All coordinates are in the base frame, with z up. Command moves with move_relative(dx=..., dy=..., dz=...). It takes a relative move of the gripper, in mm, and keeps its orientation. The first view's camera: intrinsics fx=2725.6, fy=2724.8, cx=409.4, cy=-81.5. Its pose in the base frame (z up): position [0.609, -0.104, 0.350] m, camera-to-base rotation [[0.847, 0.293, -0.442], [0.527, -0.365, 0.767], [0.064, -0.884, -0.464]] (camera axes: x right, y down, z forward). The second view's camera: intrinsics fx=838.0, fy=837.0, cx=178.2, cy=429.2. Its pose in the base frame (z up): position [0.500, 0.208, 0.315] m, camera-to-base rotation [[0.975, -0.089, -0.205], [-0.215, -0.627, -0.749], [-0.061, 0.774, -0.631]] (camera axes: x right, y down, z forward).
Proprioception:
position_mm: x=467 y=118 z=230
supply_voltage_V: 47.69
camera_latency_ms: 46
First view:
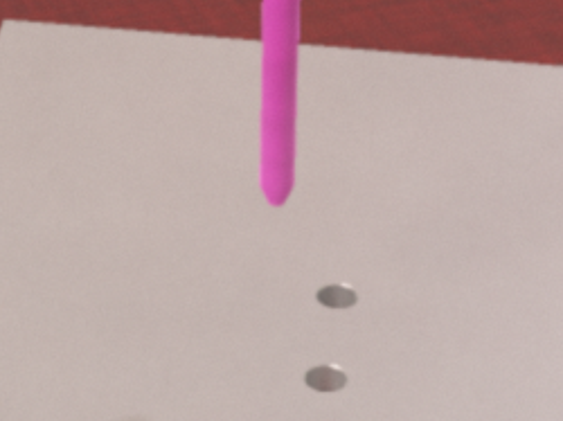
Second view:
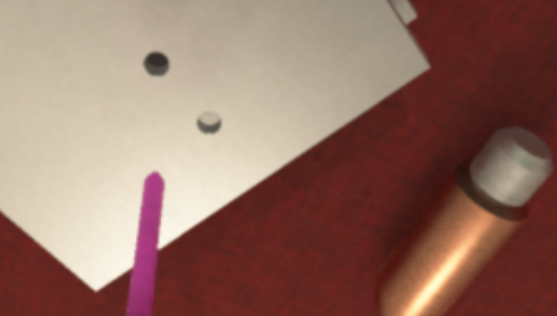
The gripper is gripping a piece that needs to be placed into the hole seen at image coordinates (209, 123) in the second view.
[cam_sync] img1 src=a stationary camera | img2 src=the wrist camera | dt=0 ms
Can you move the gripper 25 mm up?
move_relative(dx=0, dy=0, dz=25)

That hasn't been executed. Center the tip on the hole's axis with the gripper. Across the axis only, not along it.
move_relative(dx=9, dy=-2, dz=0)
